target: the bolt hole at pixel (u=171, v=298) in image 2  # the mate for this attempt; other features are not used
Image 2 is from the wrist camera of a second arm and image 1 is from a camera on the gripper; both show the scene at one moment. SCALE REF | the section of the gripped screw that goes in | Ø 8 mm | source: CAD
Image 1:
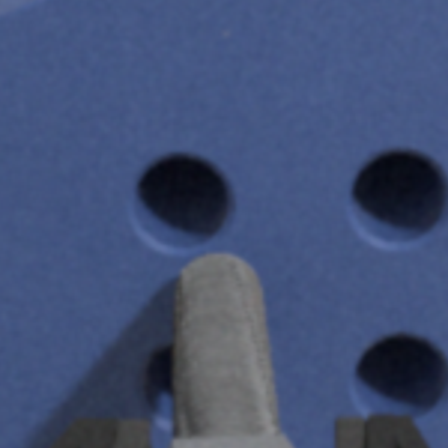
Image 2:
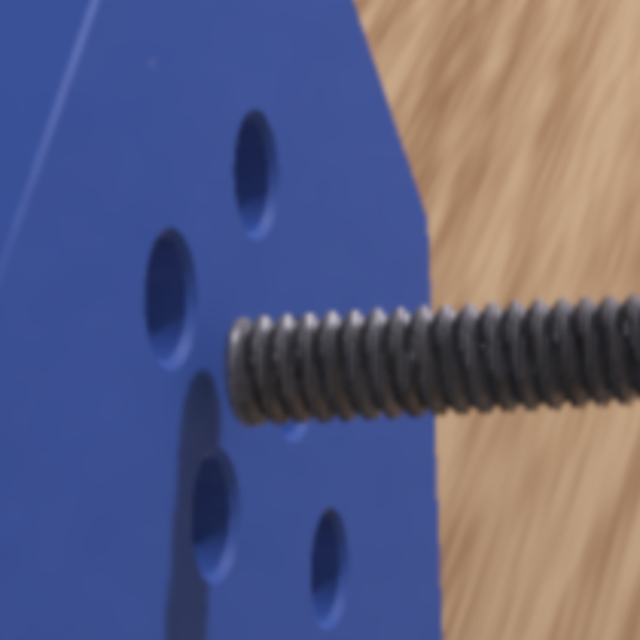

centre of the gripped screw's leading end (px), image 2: [240, 372]
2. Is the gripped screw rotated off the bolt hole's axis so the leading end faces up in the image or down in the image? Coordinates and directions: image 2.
down
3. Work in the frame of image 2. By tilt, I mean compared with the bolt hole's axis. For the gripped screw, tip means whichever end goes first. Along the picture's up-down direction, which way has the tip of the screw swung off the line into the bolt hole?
Downward
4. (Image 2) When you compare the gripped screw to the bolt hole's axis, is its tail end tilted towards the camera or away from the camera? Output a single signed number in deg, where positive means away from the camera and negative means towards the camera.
+2
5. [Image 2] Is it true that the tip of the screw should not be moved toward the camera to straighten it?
Yes
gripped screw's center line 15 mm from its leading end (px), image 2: [446, 360]
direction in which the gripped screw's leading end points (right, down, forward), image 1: [-0.09, -0.27, 0.96]
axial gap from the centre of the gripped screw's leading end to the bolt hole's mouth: 2.6 mm
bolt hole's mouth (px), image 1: [181, 204]
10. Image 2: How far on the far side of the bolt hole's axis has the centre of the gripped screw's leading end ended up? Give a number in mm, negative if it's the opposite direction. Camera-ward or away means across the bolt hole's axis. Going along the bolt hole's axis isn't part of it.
+6.4
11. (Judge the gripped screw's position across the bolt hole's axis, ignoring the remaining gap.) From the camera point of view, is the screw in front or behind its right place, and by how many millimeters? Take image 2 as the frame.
Behind, 6.4 mm
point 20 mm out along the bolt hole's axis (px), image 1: [167, 278]
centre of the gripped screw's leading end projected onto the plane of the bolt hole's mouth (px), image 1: [219, 283]
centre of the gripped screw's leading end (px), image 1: [217, 293]
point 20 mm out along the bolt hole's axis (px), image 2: [452, 296]
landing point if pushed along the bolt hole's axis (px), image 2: [205, 372]
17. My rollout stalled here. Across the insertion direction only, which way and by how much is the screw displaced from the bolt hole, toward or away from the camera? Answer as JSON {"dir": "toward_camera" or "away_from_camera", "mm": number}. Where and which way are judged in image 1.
{"dir": "away_from_camera", "mm": 6.9}
